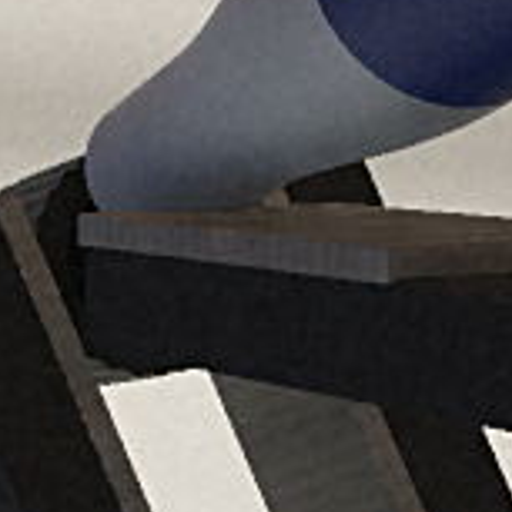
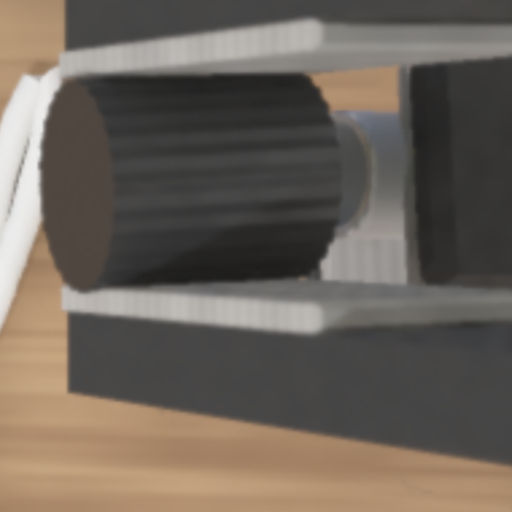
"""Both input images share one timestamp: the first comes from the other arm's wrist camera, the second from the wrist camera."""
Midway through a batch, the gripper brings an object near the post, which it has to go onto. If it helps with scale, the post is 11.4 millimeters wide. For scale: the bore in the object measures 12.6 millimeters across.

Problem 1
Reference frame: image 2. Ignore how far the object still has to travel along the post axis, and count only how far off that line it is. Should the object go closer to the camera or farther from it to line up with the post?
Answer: Farther
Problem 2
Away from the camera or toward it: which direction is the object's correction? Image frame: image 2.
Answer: Away from the camera.
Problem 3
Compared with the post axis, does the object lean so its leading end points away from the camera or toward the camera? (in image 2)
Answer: toward
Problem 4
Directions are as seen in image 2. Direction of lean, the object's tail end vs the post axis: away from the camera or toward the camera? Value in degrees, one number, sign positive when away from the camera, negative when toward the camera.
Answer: 7
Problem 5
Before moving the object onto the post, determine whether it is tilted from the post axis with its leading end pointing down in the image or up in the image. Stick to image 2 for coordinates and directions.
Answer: up
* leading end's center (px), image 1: [146, 258]
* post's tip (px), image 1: [157, 172]
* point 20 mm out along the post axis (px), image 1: [64, 239]
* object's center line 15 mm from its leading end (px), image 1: [79, 276]
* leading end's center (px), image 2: [293, 173]
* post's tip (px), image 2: [336, 174]
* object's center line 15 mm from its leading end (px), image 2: [129, 183]
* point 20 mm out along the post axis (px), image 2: [138, 172]
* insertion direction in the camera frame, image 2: [0.94, -0.02, 0.35]
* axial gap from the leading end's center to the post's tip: 7.6 mm
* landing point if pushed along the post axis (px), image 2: [368, 174]
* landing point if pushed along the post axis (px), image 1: [184, 232]
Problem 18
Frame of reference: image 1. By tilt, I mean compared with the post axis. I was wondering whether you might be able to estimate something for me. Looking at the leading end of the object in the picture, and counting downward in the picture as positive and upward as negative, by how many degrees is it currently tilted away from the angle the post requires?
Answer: +8°
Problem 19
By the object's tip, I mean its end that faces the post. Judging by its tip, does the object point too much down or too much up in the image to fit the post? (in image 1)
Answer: down
